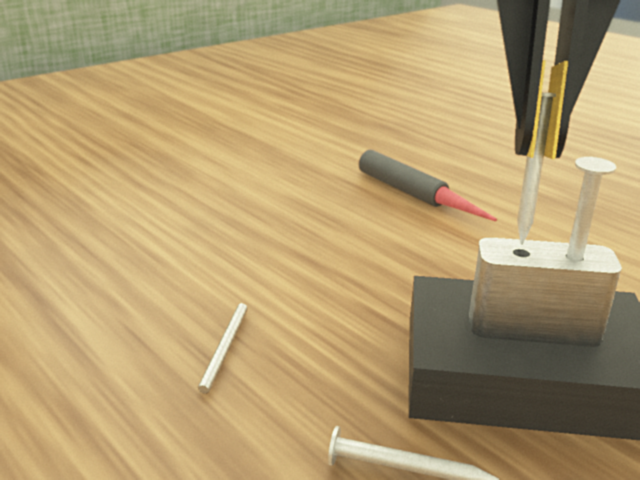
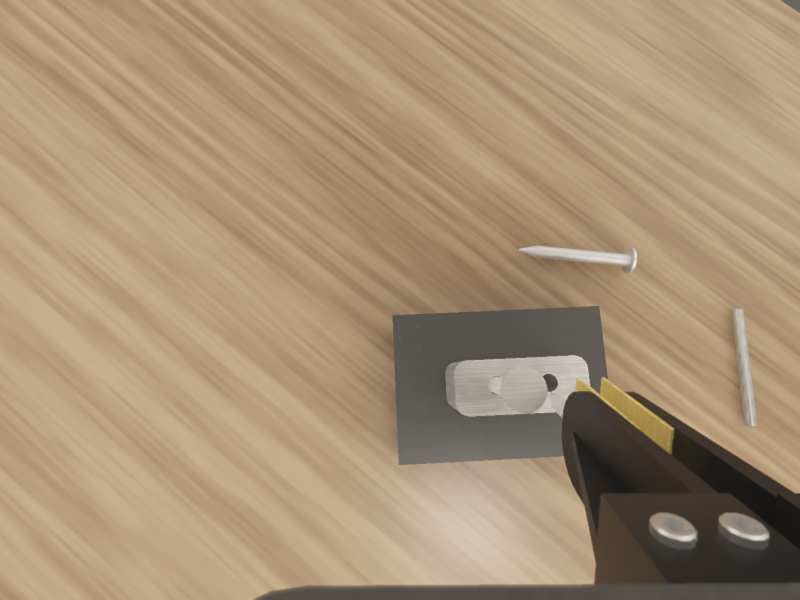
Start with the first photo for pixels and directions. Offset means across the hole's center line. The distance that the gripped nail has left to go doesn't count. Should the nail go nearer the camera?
Yes

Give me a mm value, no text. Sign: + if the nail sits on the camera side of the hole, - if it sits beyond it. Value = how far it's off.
-3.2

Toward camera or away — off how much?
3.2 mm away from the camera.

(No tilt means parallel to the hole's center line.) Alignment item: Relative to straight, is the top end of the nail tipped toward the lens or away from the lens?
The top end is tipped 15° away from the lens.

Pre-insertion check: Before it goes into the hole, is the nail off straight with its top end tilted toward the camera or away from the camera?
Its top end is tilted 15° away from the camera.

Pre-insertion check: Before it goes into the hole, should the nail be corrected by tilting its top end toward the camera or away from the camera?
Its top end should be tilted 15° toward the camera.
